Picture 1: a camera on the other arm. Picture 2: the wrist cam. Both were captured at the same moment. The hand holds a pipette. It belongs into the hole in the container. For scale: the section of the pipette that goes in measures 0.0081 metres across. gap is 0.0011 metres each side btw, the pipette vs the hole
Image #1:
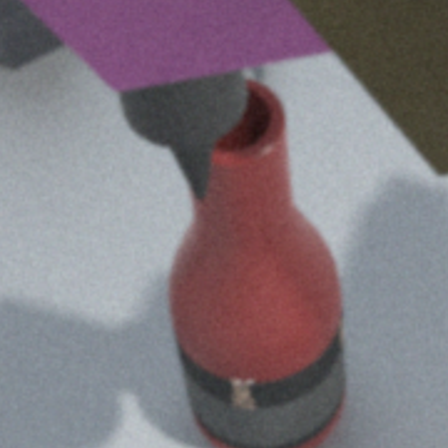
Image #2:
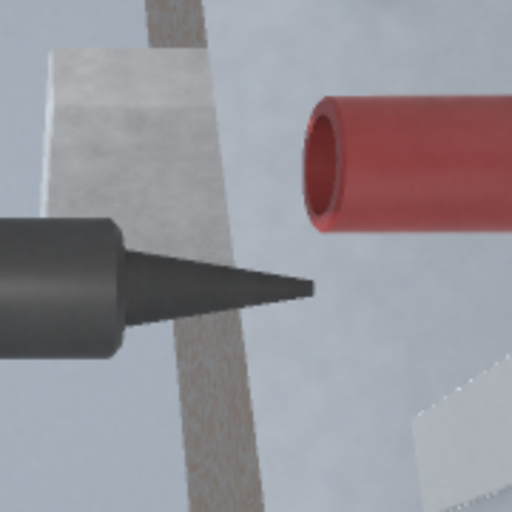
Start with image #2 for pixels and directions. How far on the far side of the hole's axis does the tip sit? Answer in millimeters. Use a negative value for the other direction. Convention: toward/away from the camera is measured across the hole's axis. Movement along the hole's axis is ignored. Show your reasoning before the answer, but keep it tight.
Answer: Image #2: tip at (312, 288), hole at (320, 165)
Image #1: tip at (200, 194), hole at (231, 118)
Let g be the gap along the axis, d the offset away from image #2's camera, and s the offset downward in image #2
s ≈ 12.4 mm
In image #2 it looks 0.3 mm out along the axis: 0.96 g + 0.28 d - 0.02 s = 0.3
In image #1 it looks -5.0 mm across the axis (right is positive): -0.87 d - 0.48 s = -5.0
Solving: g = 0.9 mm, d = -1.1 mm
Final answer: -1.1
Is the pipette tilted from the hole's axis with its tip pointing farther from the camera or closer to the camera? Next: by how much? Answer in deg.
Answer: 0 degrees
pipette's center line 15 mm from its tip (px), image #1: (188, 123)
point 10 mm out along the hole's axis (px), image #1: (224, 70)
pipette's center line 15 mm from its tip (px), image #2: (161, 288)
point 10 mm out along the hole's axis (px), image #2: (220, 165)
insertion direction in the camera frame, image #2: [1.00, 0.00, -0.03]
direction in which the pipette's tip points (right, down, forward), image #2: [1.00, 0.00, -0.02]
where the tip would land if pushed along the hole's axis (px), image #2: (321, 288)
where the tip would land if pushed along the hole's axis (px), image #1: (201, 198)
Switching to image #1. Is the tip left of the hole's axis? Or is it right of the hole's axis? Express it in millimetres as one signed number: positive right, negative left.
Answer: -5.2
